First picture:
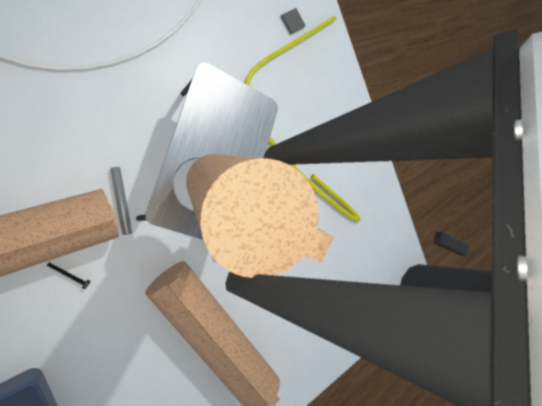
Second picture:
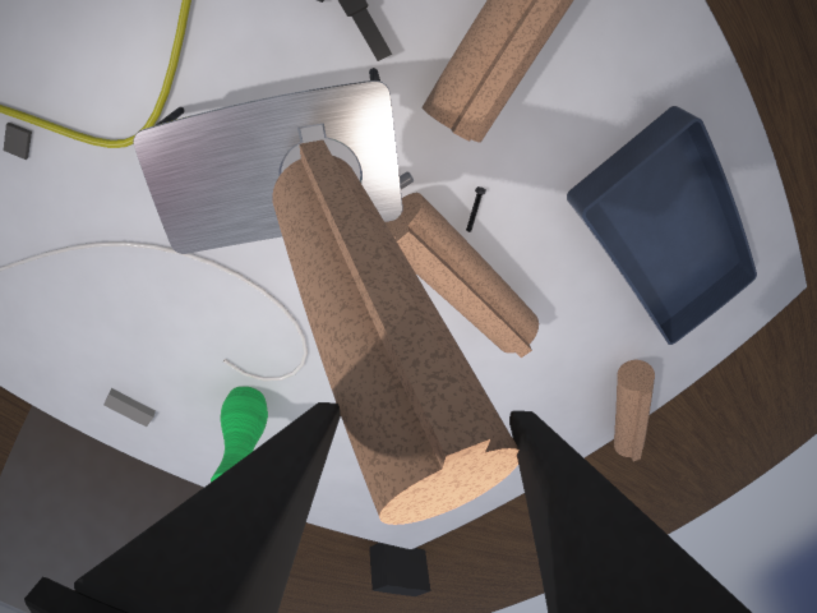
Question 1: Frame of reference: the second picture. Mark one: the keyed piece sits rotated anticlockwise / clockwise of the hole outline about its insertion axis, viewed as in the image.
clockwise
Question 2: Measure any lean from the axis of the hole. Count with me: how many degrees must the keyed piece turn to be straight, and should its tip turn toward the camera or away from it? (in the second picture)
4 degrees, away from the camera.
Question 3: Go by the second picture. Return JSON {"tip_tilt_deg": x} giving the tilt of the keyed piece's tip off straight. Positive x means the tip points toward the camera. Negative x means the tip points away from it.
{"tip_tilt_deg": 4}
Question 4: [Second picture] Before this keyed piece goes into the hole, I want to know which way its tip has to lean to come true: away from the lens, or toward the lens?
Away from the lens
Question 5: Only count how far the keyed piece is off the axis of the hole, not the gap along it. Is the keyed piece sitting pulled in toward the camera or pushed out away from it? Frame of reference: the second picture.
Pulled in toward the camera, 1.9 mm.
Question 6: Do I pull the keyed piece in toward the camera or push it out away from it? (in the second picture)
Push it out away from the camera, 1.9 mm.
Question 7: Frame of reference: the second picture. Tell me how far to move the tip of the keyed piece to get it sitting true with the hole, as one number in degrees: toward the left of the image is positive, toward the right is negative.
-18°
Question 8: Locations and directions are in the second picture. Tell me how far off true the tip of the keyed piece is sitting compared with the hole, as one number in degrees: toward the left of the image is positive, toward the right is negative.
18°
